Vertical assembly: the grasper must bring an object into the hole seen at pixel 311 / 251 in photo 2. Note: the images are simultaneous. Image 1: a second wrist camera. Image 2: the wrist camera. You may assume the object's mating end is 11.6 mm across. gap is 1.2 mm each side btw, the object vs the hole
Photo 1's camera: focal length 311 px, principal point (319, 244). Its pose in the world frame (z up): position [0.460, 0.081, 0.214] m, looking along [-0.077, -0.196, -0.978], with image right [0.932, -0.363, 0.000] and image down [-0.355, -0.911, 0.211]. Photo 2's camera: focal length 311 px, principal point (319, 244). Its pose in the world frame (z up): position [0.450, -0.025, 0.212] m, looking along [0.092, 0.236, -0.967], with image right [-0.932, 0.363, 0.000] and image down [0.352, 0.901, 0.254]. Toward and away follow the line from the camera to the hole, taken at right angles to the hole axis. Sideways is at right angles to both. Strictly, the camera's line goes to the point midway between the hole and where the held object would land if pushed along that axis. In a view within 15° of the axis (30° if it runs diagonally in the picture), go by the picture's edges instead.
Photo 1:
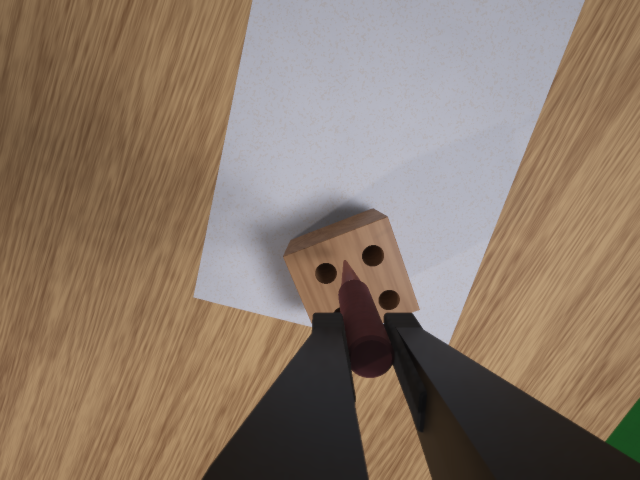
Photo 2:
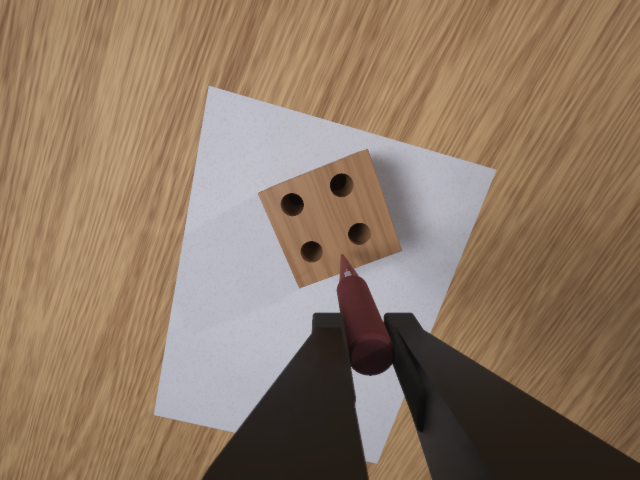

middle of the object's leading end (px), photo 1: (345, 261)
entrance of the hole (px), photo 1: (373, 255)
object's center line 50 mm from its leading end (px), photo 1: (353, 292)
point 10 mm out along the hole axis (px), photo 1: (375, 260)
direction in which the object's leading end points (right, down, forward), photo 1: [0.01, -0.22, 0.98]
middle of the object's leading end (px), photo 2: (342, 255)
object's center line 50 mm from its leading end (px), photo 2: (351, 288)
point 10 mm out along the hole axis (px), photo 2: (311, 256)
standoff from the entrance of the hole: 11.1 mm
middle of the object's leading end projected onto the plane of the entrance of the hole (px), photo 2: (341, 250)
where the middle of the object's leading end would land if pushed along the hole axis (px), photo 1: (343, 257)

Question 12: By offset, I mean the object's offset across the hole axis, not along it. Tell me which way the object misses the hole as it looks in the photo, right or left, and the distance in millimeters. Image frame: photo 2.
Right, 18.4 millimeters

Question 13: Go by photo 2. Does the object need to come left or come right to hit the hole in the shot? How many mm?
Left, 18.4 mm
